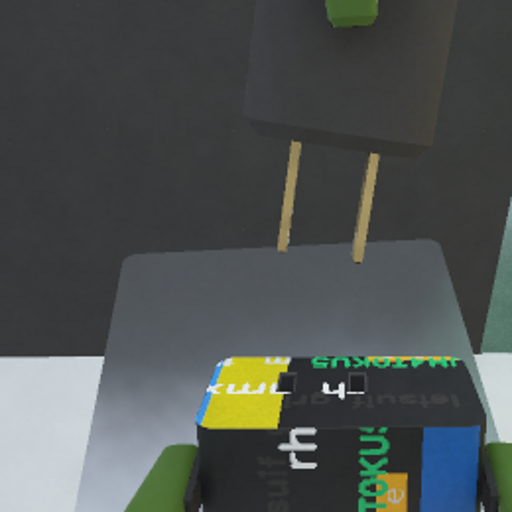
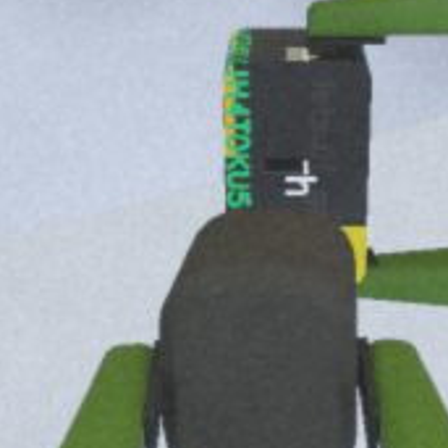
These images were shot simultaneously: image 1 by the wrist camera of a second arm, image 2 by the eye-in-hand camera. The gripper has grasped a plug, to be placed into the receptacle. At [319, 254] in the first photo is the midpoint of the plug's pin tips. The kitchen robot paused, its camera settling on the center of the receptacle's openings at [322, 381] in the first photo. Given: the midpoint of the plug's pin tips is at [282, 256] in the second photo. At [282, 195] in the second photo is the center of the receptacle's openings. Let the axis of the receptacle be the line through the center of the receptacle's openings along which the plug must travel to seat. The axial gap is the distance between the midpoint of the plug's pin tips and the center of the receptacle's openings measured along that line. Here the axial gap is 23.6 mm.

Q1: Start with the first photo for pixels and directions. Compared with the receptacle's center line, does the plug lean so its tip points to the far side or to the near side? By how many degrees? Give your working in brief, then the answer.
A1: If it were straight, the plug would be seen about 74° from end-on
It's seen about 78° from end-on
Its back end leans 78 - 74 = 4° to the far side, so its tip points to the near side
So: near side, 4 degrees
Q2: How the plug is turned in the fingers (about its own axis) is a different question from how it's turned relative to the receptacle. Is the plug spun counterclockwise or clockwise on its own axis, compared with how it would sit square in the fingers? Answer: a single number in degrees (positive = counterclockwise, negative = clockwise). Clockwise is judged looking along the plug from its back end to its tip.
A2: 1
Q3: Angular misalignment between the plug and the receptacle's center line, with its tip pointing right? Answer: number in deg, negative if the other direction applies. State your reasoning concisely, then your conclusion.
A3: Tip at [319, 254]
30 mm back along its center line: [345, 73]
If it were straight, that would be at [317, 71]
The difference has a component of 28.6 px right
At about 6.29 px/mm, that's 28.6 / 6.29 = 4.5 mm
Its back end leans asin(4.5 / 30) = 9° that way, so its tip points left
So: -9
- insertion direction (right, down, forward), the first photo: [0.00, 0.95, 0.30]
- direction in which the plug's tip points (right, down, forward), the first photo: [-0.15, 0.96, 0.23]
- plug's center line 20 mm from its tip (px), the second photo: [273, 303]
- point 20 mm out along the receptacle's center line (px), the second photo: [282, 245]
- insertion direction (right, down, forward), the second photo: [-0.01, -0.36, 0.93]
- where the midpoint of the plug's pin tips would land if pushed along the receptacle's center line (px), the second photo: [282, 197]
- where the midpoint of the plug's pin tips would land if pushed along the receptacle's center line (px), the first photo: [320, 381]
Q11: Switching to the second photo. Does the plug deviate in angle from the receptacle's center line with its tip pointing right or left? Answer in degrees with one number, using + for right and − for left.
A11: 4
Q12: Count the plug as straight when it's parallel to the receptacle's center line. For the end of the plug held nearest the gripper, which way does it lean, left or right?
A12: left
